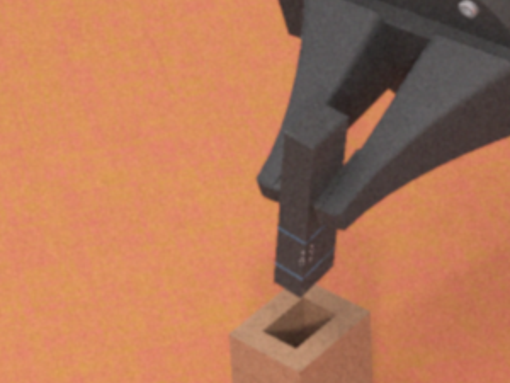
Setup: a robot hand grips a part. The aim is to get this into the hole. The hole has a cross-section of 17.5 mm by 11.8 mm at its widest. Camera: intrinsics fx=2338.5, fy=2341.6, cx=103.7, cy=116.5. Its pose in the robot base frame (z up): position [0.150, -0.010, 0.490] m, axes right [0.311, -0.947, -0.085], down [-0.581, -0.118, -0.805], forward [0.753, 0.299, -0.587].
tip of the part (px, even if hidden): [303, 275]
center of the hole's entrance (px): [299, 322]
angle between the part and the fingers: 78°
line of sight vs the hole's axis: 49°
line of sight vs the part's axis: 42°
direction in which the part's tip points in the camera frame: [0.00, 0.71, 0.71]
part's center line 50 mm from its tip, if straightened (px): [296, 122]
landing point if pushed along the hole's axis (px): [305, 323]
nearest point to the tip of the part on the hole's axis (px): [297, 274]
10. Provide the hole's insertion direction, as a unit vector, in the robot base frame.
[0.00, 0.00, -1.00]
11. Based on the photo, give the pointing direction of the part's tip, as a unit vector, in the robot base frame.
[0.12, 0.13, -0.98]
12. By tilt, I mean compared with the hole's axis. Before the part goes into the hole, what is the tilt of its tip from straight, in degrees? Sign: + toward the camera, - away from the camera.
-9°
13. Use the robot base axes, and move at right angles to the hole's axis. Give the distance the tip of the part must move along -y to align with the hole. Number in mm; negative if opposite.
-1.6
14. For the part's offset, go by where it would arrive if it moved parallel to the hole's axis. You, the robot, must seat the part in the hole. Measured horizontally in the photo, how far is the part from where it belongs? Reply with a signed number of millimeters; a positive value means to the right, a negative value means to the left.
+1.6 mm
